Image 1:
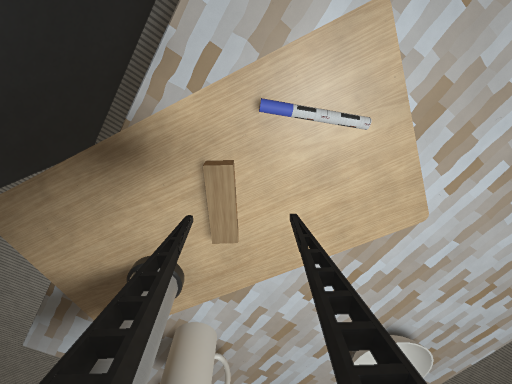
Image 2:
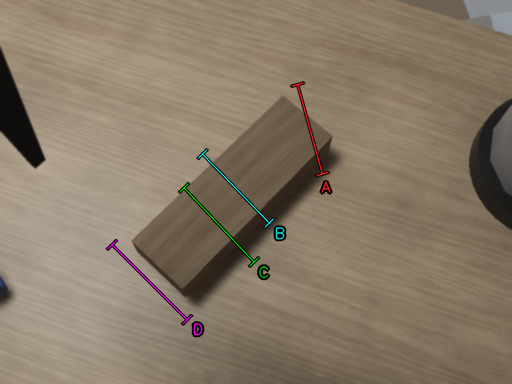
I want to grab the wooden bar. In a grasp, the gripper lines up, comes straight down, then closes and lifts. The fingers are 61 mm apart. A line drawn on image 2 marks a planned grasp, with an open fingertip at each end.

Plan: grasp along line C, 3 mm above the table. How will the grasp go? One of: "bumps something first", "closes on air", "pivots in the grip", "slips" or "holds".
holds
